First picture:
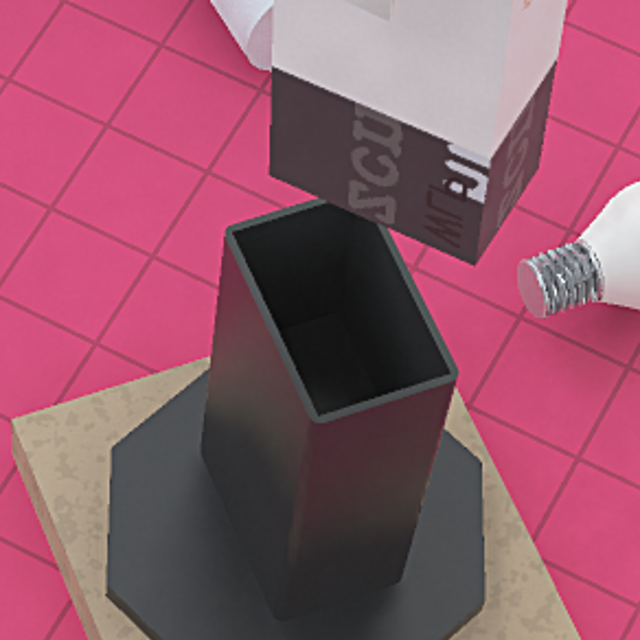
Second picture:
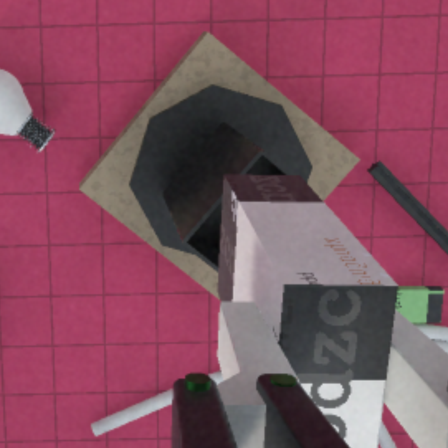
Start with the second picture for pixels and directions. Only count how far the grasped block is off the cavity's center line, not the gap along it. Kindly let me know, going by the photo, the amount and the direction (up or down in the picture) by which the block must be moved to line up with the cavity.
Down, 5 mm
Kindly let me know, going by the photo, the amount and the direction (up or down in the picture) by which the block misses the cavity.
Up, 5 mm
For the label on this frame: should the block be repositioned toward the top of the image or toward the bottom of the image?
Bottom
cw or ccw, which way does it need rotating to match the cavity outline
cw
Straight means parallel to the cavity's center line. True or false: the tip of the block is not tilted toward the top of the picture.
False
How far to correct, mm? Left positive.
-5 mm
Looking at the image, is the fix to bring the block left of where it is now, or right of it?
The fix is to bring it right.
